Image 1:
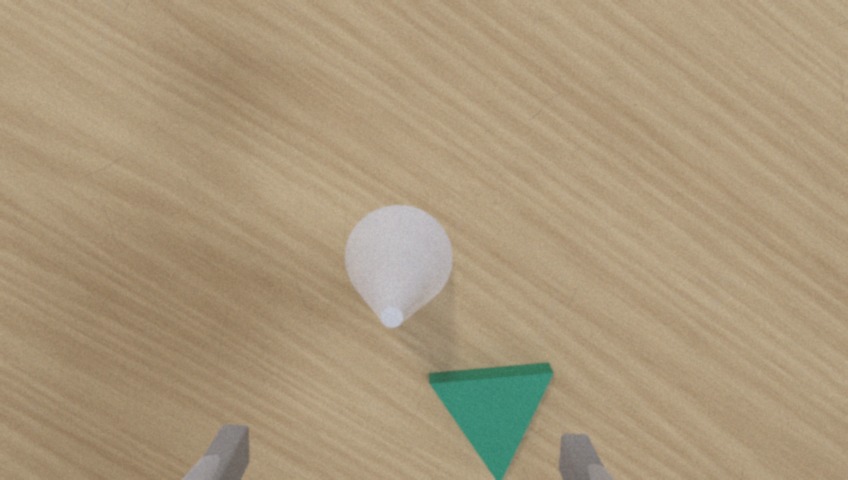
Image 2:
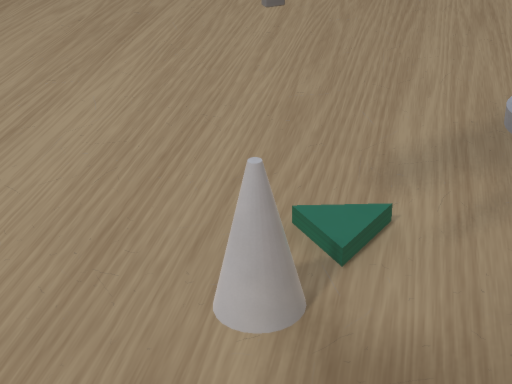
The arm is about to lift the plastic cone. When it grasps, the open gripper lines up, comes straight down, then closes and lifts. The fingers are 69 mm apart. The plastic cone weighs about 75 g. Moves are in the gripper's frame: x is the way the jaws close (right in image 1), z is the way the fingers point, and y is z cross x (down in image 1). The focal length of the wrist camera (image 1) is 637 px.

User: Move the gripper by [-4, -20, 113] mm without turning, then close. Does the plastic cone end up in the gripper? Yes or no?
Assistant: No

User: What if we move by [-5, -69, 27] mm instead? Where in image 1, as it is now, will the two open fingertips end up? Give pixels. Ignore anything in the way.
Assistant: [251, 125] and [534, 135]

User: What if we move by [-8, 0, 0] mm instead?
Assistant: [213, 442] and [523, 450]

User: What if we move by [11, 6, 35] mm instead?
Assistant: [324, 398] and [571, 405]

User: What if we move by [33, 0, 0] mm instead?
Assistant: [399, 447] and [705, 455]
